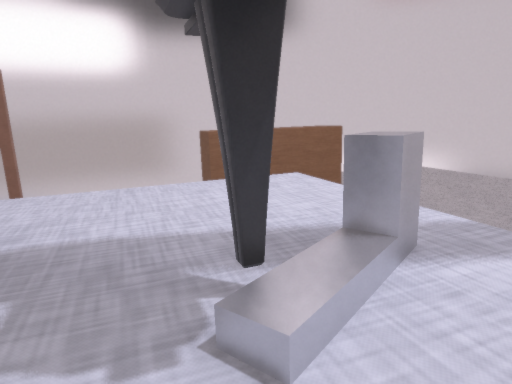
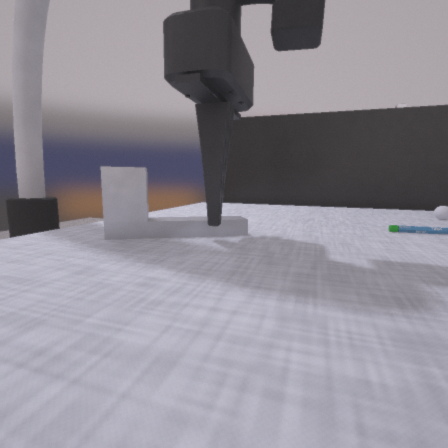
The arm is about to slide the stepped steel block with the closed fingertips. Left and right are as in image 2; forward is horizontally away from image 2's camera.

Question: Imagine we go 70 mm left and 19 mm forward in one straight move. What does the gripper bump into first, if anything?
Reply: The stepped steel block
